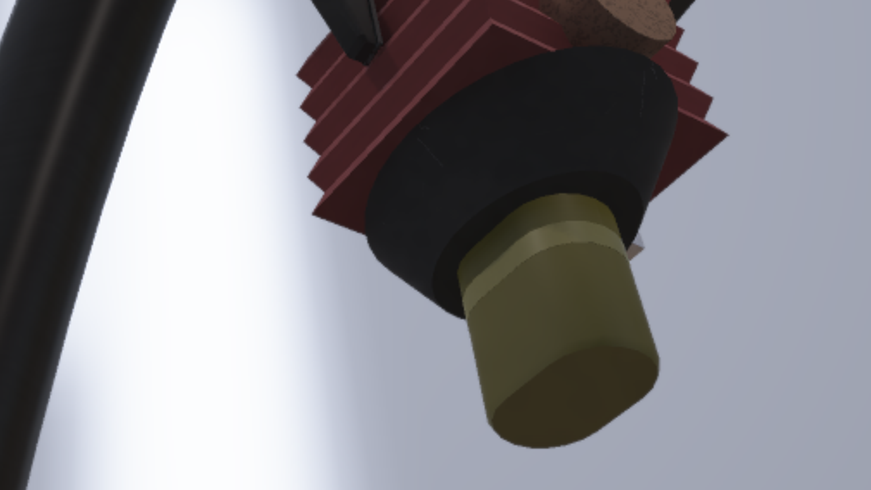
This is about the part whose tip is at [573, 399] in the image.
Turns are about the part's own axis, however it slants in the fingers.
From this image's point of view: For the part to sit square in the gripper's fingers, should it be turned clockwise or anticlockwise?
Anticlockwise

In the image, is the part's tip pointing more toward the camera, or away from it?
Toward

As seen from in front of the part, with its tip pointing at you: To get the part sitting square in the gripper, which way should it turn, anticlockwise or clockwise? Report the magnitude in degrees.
Anticlockwise, 6°
